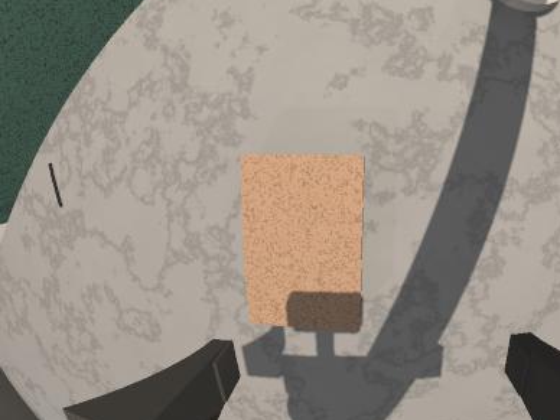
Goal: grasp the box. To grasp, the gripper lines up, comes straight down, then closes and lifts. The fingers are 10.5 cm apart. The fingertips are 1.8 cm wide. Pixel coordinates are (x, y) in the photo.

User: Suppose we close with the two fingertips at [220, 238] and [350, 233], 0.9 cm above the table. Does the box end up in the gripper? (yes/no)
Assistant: no
